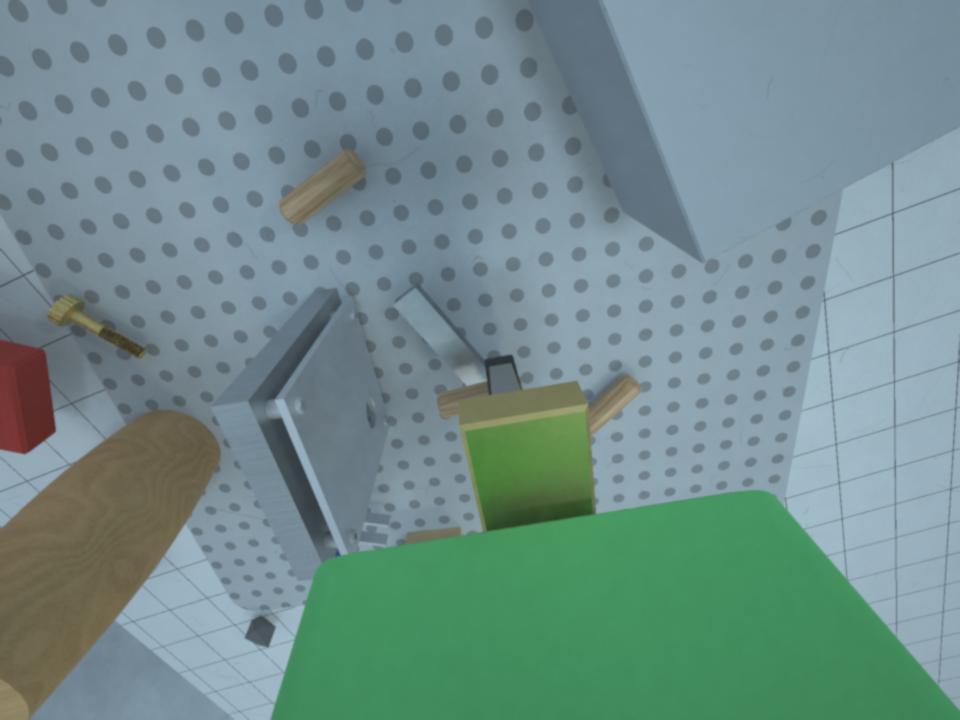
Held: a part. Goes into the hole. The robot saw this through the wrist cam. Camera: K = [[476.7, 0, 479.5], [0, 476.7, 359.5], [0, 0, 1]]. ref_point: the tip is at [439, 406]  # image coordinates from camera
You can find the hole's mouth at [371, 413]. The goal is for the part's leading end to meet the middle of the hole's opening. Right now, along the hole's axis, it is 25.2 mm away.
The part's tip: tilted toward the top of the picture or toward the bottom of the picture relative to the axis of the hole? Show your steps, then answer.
Tip at [439, 406]
30 mm back along its center line: [516, 387]
If it were straight, that would be at [518, 394]
The difference has a component of 7.3 px toward the top of the picture
At about 2.68 px/mm, that's 7.3 / 2.68 = 2.7 mm
Its rear end leans asin(2.7 / 30) = 5° that way, so its tip points toward the bottom of the picture
So: Down

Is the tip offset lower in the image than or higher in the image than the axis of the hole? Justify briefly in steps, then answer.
Tip at [439, 406], hole at [371, 413]
Gap along the axis ≈ 25.2 mm
Pushed straight in, it lands at [375, 415]
Its miss has a component of 2.5 px toward the bottom of the picture
Scale that way ≈ 2.65 px/mm
Offset = 2.5 / 2.65 = 0.9 mm
So: Lower

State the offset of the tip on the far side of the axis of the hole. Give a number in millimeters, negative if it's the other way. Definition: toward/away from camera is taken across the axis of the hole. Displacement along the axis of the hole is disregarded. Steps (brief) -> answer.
Tip at [439, 406], hole at [371, 413]
Gap along the axis ≈ 25.2 mm
Pushed straight in, it lands at [375, 415]
Its miss has a component of 3.2 px to the far side
Scale that way ≈ 0.79 px/mm
Offset = 3.2 / 0.79 = 4.1 mm
So: 4.1
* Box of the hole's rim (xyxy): [366, 398, 376, 428]
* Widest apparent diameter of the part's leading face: 19 px
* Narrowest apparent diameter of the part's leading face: 4 px
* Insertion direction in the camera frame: [-0.99, 0.15, 0.06]
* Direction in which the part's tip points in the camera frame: [-0.96, 0.24, 0.11]
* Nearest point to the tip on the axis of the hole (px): [437, 403]
